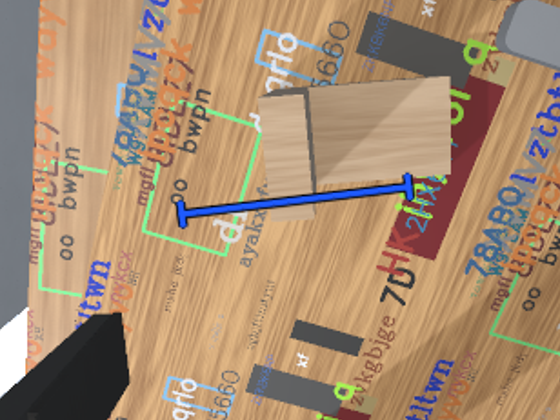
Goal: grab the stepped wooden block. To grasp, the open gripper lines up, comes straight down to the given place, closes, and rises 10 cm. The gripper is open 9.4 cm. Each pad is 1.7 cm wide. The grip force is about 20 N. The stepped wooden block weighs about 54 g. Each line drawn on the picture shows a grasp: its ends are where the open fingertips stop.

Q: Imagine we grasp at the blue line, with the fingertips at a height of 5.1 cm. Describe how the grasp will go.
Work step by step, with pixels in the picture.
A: Open fingertips: (181, 214) and (408, 186)
Way in: clear.
The fingers overlap it by 1.7 cm from their tips.
Width at the pads: 1.6 cm
Once gripped, the pads press on it head-on.
Weight: about 54 g
Center of mass: (332, 138), 2.6 cm horizontally from the middle of where it's gripped
The pads can hold that.
Answer: It's held firmly, and lifts cleanly.
